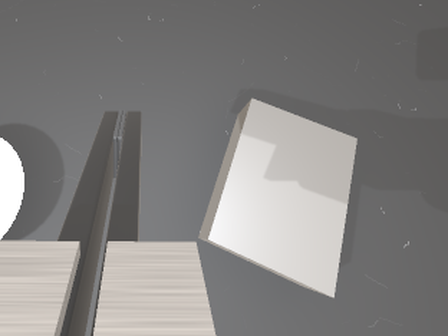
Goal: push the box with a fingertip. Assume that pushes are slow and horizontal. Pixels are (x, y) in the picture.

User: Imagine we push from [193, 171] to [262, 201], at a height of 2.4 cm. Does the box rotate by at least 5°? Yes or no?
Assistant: Yes
